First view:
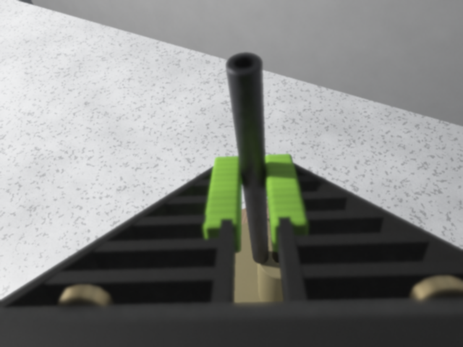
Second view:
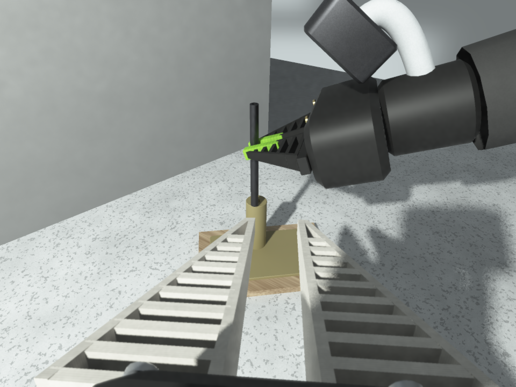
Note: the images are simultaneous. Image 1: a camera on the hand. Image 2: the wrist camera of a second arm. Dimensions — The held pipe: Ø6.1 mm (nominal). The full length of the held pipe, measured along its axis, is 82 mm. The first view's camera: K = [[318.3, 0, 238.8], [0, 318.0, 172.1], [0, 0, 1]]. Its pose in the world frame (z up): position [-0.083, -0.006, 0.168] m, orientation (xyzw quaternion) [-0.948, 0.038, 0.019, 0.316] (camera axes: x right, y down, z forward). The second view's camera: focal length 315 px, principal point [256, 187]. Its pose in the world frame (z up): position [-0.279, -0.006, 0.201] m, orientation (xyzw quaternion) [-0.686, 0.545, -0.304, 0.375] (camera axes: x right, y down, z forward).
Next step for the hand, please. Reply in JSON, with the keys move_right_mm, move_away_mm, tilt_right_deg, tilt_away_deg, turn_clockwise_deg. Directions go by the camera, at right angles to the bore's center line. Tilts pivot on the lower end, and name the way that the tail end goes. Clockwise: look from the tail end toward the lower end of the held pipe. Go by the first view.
{"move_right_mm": 7.2, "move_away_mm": 1.3, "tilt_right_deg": 2, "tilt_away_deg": 0, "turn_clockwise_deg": 0}
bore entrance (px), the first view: [280, 255]
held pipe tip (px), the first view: [260, 256]
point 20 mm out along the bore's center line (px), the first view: [283, 230]
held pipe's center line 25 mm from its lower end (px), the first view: [257, 224]
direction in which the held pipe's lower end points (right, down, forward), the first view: [0.09, 0.60, 0.80]
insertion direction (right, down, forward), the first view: [0.06, 0.60, 0.80]
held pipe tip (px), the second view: [254, 204]
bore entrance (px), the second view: [256, 200]
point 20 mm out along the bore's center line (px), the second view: [256, 179]
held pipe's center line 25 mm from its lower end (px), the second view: [254, 177]
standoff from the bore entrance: 1.1 mm
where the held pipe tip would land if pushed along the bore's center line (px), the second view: [254, 205]
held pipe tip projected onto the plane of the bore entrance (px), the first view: [260, 257]
